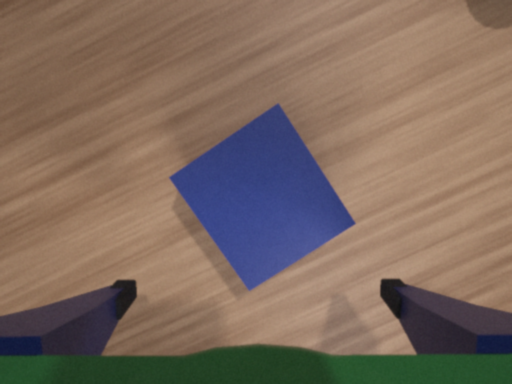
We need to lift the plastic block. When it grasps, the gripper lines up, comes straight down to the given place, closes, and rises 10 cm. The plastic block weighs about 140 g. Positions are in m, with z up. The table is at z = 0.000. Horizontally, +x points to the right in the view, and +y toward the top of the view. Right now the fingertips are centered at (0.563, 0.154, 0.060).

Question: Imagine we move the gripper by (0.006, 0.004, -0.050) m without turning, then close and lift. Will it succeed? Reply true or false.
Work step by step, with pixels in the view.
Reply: Open fingertips: (176, 243) and (362, 242)
Their height above the table: 0.010 m
Way in: clear.
The fingers overlap it by 0.034 m from their tips.
They meet a corner or a slope.
That's too steep for friction to hold.
Answer: false

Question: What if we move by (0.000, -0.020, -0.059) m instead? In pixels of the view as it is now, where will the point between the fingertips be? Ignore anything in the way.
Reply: (258, 279)

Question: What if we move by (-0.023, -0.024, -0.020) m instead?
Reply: (209, 317)

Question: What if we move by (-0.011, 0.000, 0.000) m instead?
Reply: (230, 288)

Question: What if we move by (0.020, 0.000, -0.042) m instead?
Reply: (296, 254)

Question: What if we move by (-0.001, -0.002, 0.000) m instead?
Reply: (256, 291)

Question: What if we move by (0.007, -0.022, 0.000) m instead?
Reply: (274, 339)

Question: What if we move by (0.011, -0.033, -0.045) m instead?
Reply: (279, 312)

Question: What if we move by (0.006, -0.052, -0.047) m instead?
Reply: (268, 342)
